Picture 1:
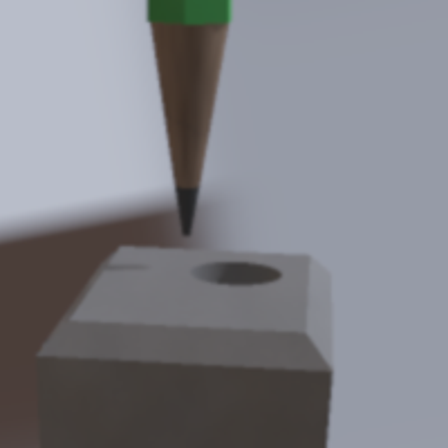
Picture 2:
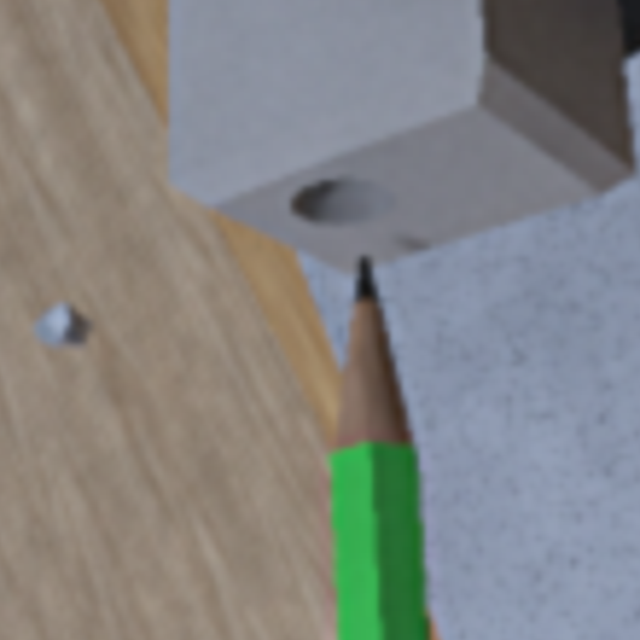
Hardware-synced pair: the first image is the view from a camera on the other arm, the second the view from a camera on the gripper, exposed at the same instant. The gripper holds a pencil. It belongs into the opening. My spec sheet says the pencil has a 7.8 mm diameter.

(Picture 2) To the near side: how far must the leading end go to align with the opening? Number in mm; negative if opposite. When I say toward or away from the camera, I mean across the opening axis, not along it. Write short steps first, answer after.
Picture 2: leading end at (364, 257), opening at (342, 202)
Picture 1: leading end at (186, 235), opening at (235, 273)
Let g be the gap along the axis, d the offset away from picture 2's camera, and s the offset to the right in picture 2
s ≈ 1.5 mm
In picture 2 it looks 4.7 mm out along the axis: 0.89 g + 0.46 d = 4.7
In picture 1 it looks -4.7 mm across the axis (right is positive): -0.78 d - 0.63 s = -4.7
Solving: g = 2.8 mm, d = 4.8 mm
Answer: 4.8
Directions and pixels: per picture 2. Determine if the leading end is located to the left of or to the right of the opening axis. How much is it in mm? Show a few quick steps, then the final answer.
Leading end at (364, 257), opening at (342, 202)
Gap along the axis ≈ 2.9 mm
Pushed straight in, it lands at (362, 227)
Its miss has a component of 19.2 px right
Scale that way ≈ 12.41 px/mm
Offset = 19.2 / 12.41 = 1.5 mm
Answer: 1.5 mm right
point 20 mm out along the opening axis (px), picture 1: (245, 32)
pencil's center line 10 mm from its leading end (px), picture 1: (188, 119)
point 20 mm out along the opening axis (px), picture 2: (352, 431)
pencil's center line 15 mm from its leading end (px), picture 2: (373, 425)
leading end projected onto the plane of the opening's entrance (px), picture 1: (185, 266)
